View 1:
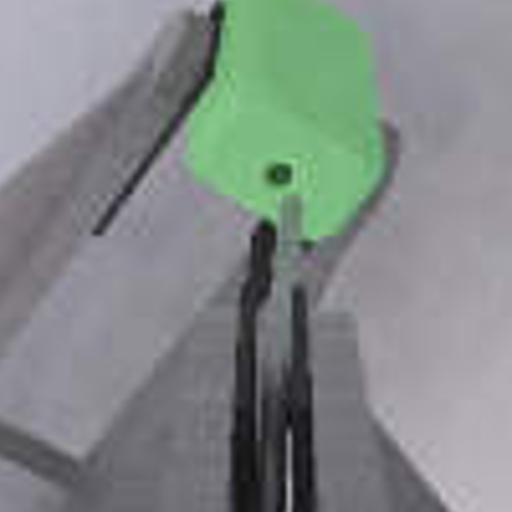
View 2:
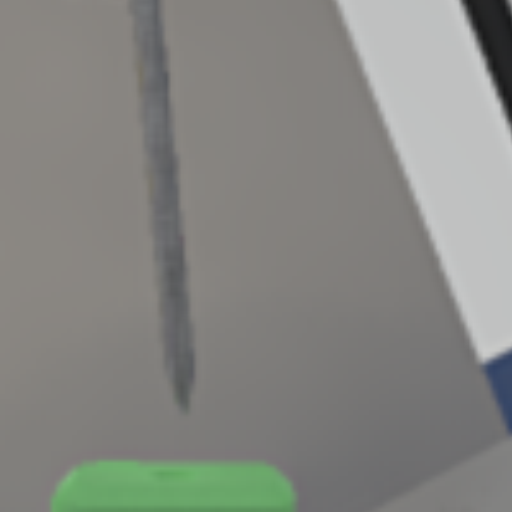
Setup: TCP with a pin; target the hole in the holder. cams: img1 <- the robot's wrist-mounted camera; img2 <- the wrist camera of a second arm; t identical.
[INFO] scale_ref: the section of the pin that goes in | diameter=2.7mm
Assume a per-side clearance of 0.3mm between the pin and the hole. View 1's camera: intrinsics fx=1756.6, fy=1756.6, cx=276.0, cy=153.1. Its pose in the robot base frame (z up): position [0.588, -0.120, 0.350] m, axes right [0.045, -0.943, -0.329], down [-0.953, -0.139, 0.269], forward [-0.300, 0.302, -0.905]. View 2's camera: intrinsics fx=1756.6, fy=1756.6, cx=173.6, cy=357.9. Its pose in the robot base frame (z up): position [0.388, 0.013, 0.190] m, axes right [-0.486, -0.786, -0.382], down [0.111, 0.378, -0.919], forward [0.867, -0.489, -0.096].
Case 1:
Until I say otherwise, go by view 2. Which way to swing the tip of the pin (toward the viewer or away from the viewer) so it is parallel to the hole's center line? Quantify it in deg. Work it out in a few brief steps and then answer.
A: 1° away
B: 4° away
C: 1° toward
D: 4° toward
If it were straight, the pin would be seen about 83° from end-on
It's seen about 87° from end-on
Its tail end leans 87 - 83 = 4° away from the viewer, so its tip points toward the viewer
Answer: B
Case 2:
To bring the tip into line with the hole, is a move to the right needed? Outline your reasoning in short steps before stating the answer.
Tip at [184, 415], hole at [173, 475]
Gap along the axis ≈ 5.1 mm
Pushed straight in, it lands at [184, 472]
Its miss has a component of 10.3 px to the right
Scale that way ≈ 11.23 px/mm
Offset = 10.3 / 11.23 = 0.9 mm
Answer: no
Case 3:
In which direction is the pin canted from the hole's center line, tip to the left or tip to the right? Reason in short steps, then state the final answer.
Tip at [184, 415]
30 mm back along its center line: [153, 80]
If it were straight, that would be at [185, 76]
The difference has a component of 33.0 px to the left
At about 11.32 px/mm, that's 33.0 / 11.32 = 2.9 mm
Its tail end leans asin(2.9 / 30) = 6° that way, so its tip points to the right
Answer: right
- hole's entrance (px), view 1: [278, 177]
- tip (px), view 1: [292, 193]
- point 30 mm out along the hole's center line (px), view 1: [279, 321]
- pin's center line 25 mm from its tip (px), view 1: [285, 291]
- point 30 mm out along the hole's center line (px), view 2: [175, 134]
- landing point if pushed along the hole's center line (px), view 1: [292, 171]
